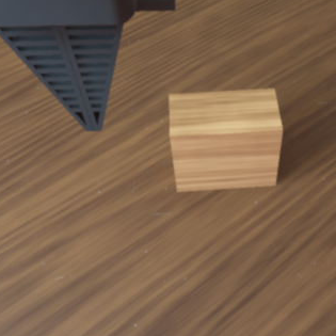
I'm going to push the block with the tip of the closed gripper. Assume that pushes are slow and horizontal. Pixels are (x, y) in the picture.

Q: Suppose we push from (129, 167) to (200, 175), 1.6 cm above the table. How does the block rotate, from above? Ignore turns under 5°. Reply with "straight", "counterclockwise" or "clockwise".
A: counterclockwise
